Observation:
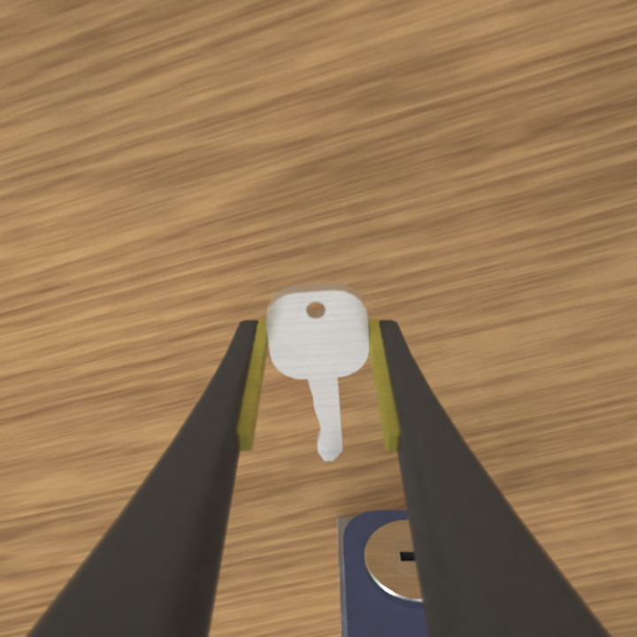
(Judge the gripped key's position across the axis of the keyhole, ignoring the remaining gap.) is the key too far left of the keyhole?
yes
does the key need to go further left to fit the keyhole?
no
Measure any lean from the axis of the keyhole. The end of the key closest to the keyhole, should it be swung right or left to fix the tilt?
It should be swung left.
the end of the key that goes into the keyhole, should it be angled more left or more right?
left
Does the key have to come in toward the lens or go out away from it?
out
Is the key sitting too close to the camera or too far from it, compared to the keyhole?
Too close
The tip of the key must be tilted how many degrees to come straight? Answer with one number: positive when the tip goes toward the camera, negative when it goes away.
+2°
